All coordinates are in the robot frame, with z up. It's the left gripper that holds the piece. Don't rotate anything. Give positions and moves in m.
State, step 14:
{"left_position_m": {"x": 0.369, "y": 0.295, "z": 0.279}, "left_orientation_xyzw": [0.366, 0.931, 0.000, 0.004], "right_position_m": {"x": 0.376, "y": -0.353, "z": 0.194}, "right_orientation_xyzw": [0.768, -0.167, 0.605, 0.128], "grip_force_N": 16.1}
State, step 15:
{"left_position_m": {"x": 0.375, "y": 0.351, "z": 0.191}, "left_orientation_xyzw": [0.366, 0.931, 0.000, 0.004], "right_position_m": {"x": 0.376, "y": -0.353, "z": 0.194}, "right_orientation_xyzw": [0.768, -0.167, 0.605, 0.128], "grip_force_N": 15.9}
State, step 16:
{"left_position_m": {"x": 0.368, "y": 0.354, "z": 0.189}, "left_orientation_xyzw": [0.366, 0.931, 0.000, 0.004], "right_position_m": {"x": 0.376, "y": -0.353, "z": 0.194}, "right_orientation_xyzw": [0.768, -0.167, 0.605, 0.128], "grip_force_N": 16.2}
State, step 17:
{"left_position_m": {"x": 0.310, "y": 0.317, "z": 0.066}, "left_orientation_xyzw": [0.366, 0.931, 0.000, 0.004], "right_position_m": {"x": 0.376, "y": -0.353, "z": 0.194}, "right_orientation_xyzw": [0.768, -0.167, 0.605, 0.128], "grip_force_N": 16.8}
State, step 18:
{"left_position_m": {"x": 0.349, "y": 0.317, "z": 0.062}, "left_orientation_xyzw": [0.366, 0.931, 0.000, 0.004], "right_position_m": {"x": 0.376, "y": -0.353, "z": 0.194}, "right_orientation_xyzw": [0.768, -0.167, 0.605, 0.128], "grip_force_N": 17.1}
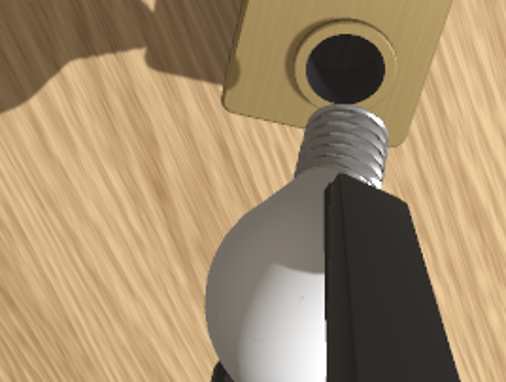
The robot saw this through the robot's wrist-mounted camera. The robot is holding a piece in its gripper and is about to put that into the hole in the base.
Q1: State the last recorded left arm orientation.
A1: [0.366, 0.931, 0.000, 0.004]
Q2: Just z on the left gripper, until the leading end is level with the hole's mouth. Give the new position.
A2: {"x": 0.349, "y": 0.317, "z": 0.036}
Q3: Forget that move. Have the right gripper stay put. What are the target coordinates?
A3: {"x": 0.376, "y": -0.353, "z": 0.194}
